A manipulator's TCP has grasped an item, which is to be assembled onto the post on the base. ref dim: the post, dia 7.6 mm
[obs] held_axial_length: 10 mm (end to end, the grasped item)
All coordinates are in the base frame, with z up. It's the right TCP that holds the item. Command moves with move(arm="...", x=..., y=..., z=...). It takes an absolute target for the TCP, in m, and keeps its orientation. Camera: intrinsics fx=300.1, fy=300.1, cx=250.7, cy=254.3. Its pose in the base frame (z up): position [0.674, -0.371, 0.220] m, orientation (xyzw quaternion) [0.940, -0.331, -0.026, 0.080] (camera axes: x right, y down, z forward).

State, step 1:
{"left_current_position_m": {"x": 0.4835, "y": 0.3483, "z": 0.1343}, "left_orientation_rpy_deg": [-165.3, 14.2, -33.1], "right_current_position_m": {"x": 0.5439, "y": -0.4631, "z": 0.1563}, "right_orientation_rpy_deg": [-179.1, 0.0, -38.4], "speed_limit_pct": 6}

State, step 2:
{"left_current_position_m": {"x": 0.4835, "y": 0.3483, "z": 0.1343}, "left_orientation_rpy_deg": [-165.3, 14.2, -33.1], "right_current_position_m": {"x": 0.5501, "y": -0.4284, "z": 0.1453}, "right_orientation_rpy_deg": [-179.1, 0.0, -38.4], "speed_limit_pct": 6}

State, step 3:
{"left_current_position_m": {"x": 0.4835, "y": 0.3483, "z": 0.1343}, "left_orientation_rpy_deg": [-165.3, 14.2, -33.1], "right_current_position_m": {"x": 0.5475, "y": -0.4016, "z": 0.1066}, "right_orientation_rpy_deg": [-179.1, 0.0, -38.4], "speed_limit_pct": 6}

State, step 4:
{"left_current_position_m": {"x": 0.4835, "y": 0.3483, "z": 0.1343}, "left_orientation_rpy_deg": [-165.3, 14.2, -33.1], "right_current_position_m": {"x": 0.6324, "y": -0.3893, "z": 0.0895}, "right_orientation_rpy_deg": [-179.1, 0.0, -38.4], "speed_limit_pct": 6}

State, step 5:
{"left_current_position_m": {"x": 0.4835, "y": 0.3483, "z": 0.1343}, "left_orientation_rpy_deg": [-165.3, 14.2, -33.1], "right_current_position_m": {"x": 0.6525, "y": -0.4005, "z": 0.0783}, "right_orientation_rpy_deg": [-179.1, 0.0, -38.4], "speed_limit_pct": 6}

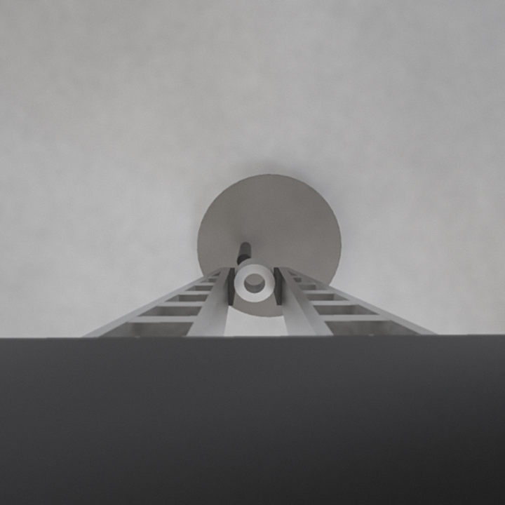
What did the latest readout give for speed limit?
6%
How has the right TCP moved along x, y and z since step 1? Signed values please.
{"x": 0.1086, "y": 0.0626, "z": -0.0780}
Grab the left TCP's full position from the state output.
{"x": 0.4835, "y": 0.3483, "z": 0.1343}
